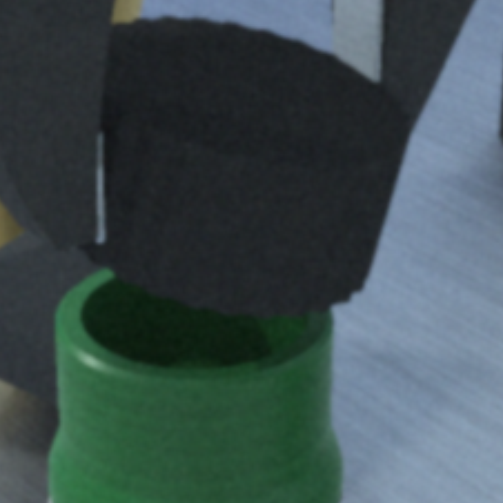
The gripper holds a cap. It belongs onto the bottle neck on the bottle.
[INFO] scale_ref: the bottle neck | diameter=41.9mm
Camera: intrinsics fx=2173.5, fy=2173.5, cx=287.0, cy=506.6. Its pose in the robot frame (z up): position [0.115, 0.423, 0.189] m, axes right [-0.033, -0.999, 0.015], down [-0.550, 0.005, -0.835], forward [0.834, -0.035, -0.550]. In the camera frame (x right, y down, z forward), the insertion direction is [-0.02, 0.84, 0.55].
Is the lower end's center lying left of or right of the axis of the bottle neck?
right
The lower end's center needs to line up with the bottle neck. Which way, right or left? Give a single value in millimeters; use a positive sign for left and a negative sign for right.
2.8
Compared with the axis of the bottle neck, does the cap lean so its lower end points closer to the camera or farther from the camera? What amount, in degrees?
farther, 1 deg
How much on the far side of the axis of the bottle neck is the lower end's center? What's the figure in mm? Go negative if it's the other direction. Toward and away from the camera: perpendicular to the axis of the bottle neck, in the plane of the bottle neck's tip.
-1.0
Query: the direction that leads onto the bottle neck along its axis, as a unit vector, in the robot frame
[0.00, 0.00, -1.00]
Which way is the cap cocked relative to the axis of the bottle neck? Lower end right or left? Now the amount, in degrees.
left, 13 deg
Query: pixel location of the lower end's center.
[213, 233]
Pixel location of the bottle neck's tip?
[194, 312]
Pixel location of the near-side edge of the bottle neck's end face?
[194, 379]
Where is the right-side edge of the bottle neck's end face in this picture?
[328, 312]
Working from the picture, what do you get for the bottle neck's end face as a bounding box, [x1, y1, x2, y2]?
[61, 252, 328, 379]
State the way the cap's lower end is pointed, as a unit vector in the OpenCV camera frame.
[-0.24, 0.81, 0.54]
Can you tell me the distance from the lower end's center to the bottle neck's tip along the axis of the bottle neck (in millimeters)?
13.7 mm
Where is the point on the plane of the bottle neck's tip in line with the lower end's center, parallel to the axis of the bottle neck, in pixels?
[213, 315]
